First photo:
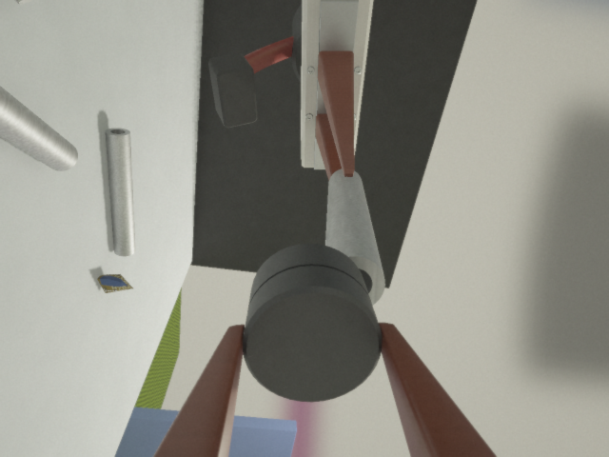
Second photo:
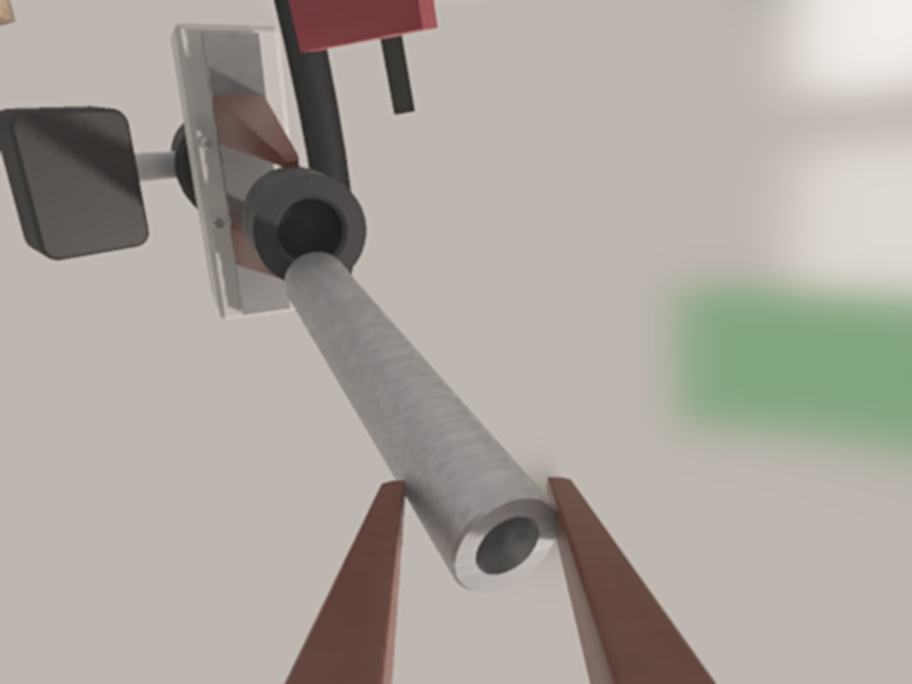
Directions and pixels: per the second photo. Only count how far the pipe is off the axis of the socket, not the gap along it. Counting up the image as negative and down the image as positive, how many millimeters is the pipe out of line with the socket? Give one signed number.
+13.4 mm

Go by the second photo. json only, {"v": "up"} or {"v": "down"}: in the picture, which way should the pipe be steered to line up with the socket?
{"v": "up"}

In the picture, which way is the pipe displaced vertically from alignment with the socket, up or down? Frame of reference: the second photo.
Down

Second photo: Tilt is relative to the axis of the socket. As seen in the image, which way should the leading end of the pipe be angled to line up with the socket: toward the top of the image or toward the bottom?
bottom
